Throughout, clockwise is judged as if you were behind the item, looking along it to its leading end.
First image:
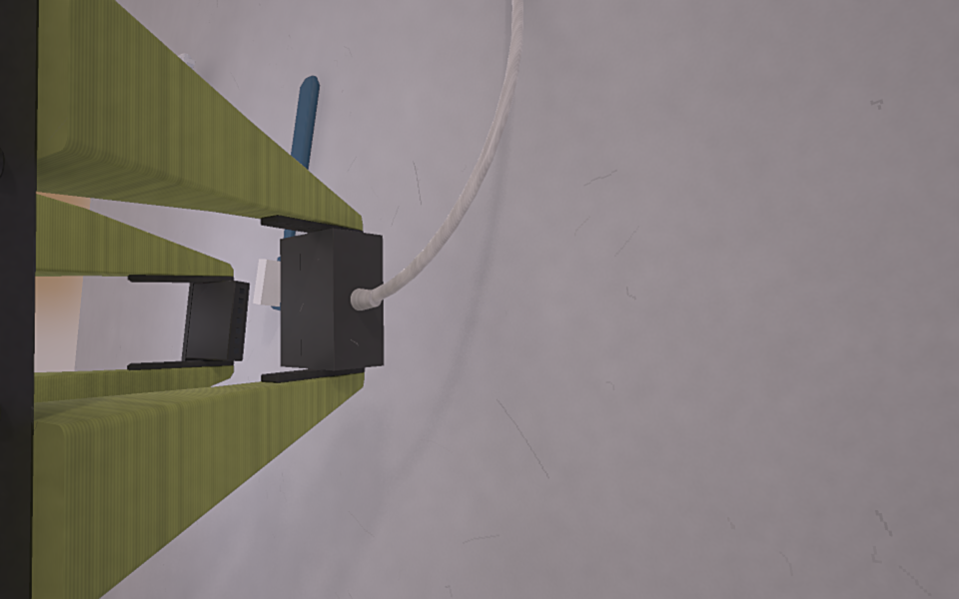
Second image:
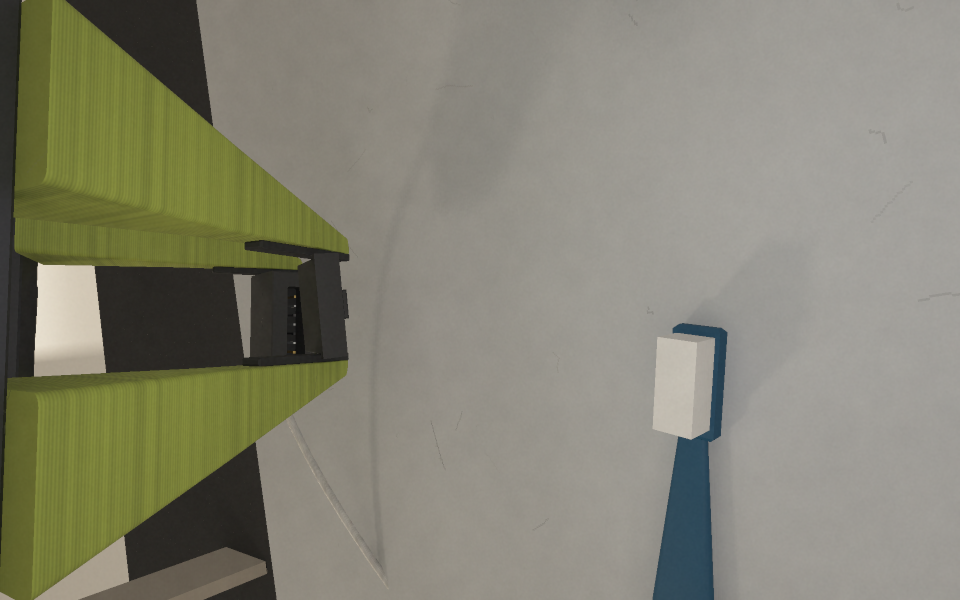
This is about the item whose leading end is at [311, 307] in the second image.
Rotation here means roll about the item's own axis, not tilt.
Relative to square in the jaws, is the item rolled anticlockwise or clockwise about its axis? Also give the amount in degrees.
anticlockwise, 6°
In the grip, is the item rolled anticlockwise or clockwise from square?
anticlockwise
